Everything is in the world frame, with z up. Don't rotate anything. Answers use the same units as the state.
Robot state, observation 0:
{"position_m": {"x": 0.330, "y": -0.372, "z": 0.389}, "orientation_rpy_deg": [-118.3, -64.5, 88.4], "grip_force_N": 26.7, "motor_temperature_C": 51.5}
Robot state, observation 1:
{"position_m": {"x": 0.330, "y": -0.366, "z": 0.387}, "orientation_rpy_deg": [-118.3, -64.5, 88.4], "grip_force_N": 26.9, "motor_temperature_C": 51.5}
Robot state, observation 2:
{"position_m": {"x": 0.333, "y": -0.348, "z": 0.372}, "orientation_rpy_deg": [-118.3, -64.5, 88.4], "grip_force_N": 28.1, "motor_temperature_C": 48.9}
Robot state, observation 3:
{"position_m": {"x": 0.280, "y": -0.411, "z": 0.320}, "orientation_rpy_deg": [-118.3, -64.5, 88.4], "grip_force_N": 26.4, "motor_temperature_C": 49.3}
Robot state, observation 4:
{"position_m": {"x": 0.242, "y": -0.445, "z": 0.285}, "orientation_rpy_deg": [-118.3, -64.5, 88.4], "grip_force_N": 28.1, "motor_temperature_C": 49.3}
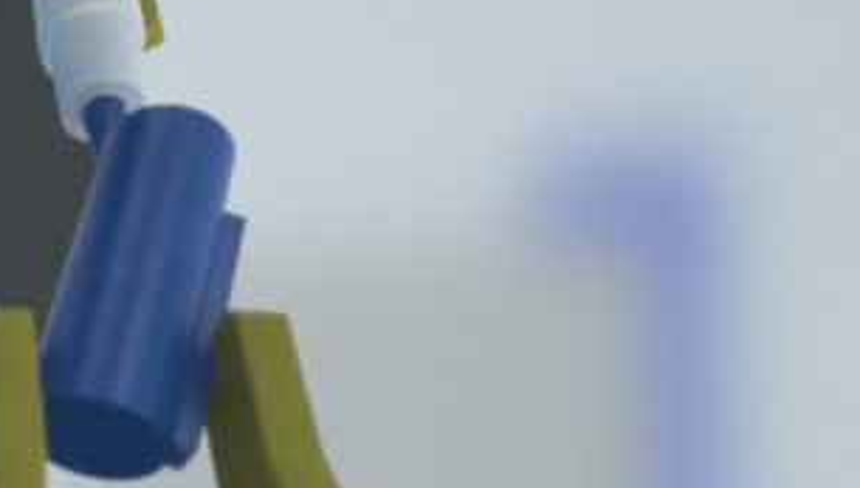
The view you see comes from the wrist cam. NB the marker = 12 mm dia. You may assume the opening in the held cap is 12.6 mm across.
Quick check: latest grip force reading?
28.1 N
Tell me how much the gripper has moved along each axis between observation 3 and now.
{"x": -0.038, "y": -0.034, "z": -0.035}
